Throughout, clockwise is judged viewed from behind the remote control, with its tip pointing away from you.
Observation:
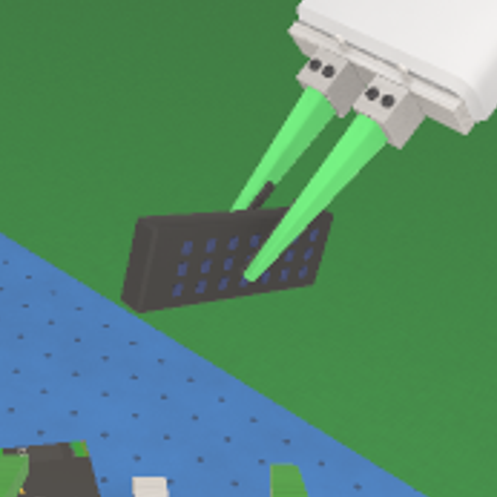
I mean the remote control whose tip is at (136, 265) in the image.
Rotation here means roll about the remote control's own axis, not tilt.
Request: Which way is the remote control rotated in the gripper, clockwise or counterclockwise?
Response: clockwise
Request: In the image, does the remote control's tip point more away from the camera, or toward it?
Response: toward
